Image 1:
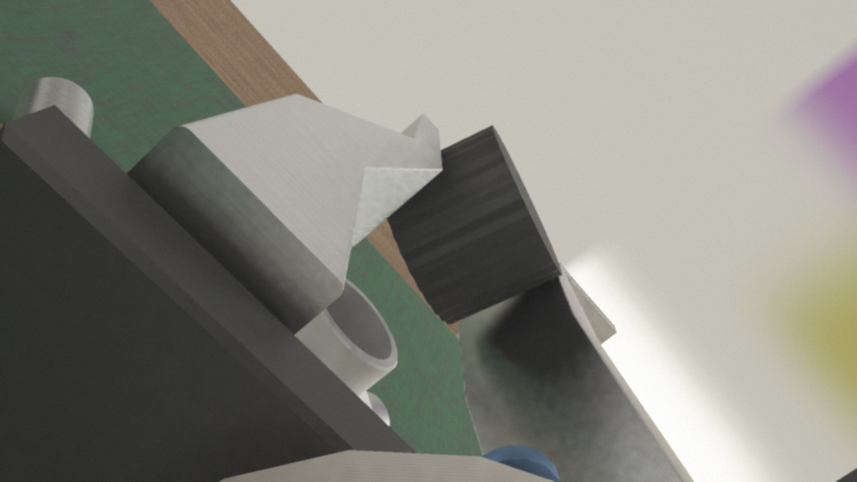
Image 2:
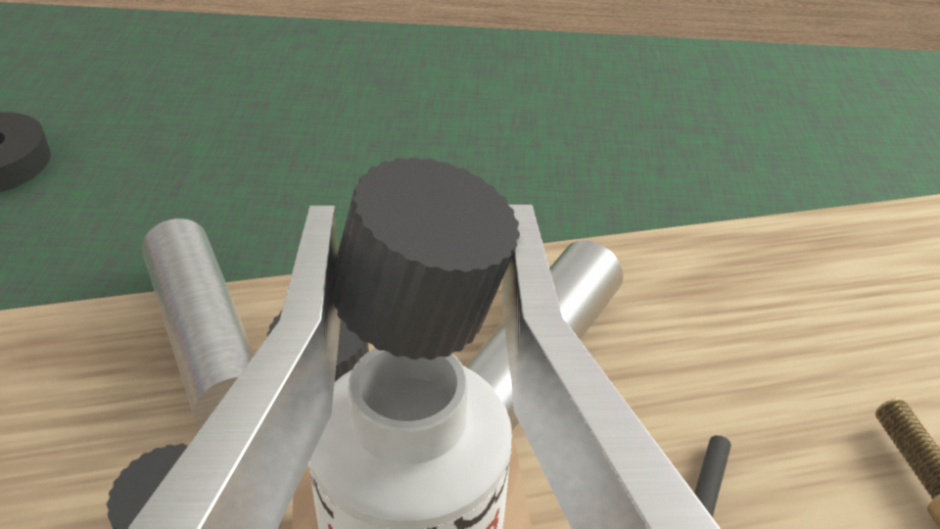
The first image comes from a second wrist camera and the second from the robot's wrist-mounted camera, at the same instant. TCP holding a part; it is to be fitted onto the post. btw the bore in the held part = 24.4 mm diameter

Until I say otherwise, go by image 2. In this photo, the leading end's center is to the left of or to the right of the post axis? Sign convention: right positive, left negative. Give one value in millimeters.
0.3

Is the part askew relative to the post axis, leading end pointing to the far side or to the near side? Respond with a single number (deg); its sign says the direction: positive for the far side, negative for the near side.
1

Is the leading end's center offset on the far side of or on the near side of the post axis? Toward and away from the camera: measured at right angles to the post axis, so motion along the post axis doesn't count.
Far side

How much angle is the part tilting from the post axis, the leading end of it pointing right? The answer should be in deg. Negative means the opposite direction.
-15

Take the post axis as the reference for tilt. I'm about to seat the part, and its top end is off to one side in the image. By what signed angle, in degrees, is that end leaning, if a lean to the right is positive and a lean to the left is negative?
15°
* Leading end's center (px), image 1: (418, 250)
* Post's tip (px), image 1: (355, 316)
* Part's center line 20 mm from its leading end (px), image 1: (515, 205)
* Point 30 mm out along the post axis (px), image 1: (480, 212)
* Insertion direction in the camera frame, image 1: [-0.74, 0.62, 0.23]
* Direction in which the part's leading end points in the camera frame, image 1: [-0.89, 0.42, 0.18]
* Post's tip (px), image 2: (408, 381)
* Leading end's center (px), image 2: (407, 299)
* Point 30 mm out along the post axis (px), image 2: (405, 268)
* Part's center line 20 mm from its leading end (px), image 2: (434, 221)
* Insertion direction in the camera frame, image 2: [-0.03, 0.75, 0.66]
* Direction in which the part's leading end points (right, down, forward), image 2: [-0.28, 0.72, 0.64]
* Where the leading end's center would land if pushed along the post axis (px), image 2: (408, 352)
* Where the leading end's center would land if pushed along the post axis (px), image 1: (360, 299)
